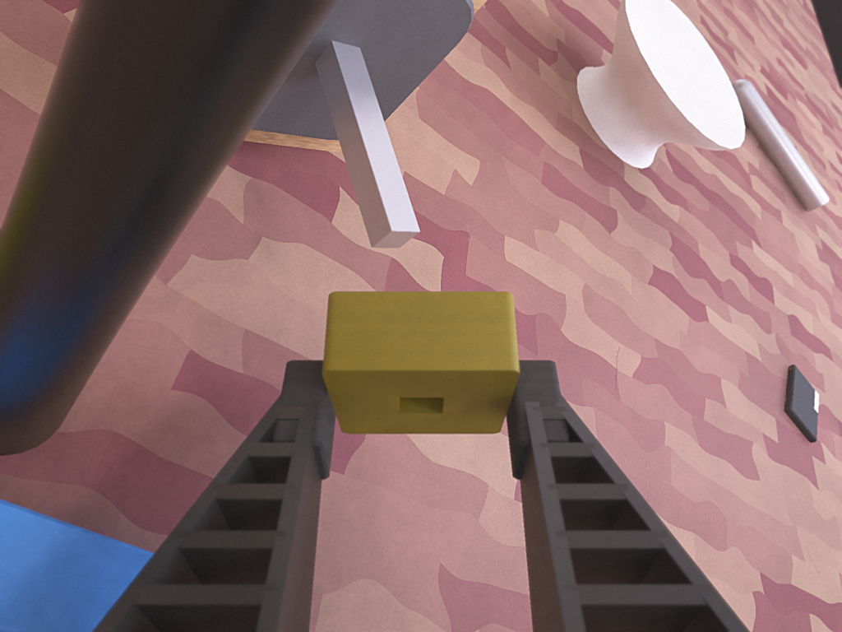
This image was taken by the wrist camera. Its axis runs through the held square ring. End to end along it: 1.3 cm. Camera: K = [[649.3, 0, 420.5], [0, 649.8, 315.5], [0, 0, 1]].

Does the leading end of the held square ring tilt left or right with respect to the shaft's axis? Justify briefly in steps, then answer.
Leading end at [421, 332]
10 mm back along its center line: [421, 386]
If it were straight, that would be at [438, 387]
The difference has a component of 15.9 px left
At about 5.94 px/mm, that's 15.9 / 5.94 = 2.7 mm
Its tail end leans asin(2.7 / 10) = 16° that way, so its leading end points right
Answer: right

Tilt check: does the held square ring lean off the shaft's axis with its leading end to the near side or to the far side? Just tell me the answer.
far side
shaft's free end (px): [395, 239]
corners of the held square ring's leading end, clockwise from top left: [327, 290], [514, 290], [495, 366], [346, 366]
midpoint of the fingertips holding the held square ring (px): [420, 379]
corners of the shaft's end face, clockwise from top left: [371, 247], [392, 230], [420, 231], [399, 248]
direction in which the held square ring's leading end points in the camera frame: [0.00, -0.88, 0.48]
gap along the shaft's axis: 17.5 mm
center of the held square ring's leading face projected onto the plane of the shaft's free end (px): [392, 242]
